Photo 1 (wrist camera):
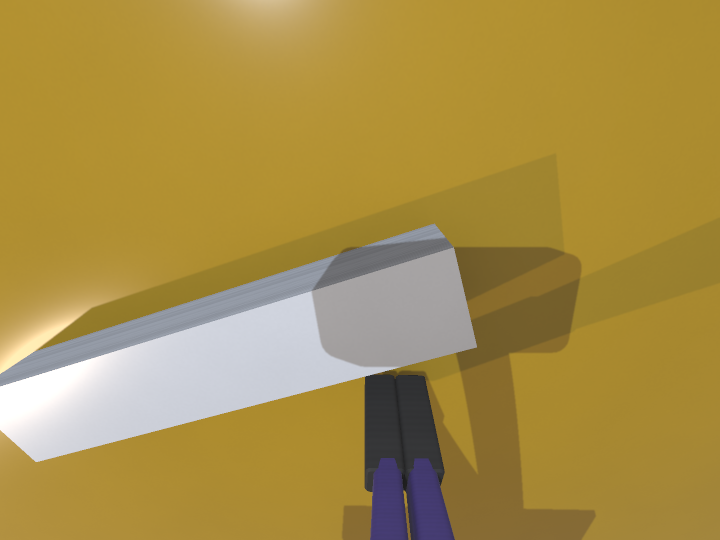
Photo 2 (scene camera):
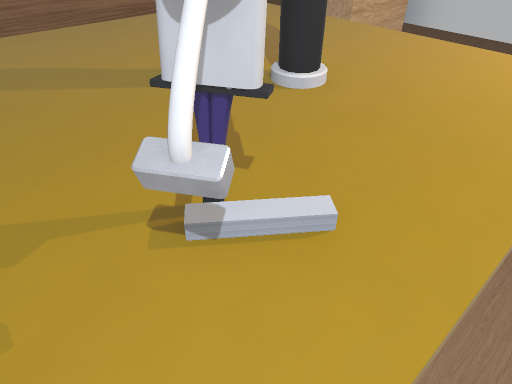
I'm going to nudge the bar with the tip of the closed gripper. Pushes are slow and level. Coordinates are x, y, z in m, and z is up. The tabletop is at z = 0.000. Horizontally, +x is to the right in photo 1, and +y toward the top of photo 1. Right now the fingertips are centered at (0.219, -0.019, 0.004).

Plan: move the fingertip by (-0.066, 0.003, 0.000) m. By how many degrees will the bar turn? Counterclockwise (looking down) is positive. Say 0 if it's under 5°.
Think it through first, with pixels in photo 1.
The push goes from (393, 385) to (173, 376).
In photo 1, it goes mostly left.
The center of mass is at (223, 349). Projected to the push's height, it's at (230, 338).
The push's line passes below the center of mass.
Pushing left, below the center of mass, turns it clockwise.
Answer: -9

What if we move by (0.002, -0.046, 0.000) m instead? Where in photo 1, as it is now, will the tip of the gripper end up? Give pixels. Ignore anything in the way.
(393, 483)

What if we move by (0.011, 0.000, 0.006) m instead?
(435, 400)
